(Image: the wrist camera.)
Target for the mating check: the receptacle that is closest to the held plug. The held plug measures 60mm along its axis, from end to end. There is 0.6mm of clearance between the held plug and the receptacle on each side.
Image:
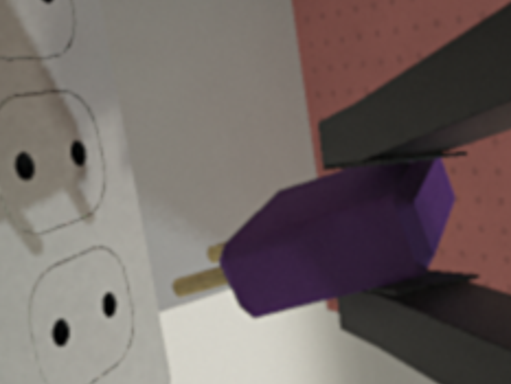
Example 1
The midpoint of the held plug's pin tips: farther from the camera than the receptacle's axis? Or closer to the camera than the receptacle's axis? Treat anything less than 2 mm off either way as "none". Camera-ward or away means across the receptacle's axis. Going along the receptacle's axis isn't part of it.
farther
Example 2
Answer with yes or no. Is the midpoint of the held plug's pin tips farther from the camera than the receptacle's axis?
yes
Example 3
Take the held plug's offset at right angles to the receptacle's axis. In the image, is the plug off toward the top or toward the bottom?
Top
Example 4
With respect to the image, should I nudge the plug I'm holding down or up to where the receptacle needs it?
down
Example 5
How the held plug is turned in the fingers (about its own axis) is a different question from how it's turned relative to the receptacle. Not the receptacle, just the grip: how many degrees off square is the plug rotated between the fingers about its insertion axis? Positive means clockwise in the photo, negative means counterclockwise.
-16°
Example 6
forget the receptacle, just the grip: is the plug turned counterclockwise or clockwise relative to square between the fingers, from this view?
counterclockwise
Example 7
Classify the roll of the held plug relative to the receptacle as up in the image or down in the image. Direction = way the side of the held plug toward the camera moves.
down
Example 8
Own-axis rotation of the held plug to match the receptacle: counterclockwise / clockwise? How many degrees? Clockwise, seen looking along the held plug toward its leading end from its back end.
clockwise, 8°
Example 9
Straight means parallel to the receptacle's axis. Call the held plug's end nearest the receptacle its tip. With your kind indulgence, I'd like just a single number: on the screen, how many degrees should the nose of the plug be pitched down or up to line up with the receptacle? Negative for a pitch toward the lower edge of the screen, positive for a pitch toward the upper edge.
+11°
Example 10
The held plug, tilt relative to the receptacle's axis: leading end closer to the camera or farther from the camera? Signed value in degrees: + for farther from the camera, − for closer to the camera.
3
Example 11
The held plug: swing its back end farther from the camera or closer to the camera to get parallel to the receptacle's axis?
farther
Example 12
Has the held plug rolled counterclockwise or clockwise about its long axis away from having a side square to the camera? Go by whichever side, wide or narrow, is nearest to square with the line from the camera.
counterclockwise
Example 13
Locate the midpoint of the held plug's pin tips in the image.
[194, 271]
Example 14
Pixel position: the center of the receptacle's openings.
[86, 318]
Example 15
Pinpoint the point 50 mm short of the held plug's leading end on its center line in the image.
[391, 213]
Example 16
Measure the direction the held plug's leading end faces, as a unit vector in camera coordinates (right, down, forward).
[-0.90, 0.27, 0.33]
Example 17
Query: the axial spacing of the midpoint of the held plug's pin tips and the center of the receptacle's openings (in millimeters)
24.8 mm
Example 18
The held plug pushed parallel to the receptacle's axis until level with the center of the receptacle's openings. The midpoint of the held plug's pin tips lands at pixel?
[103, 276]
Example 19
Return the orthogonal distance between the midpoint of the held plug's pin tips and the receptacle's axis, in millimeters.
12.0 mm
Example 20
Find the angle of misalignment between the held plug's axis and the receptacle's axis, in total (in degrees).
12°
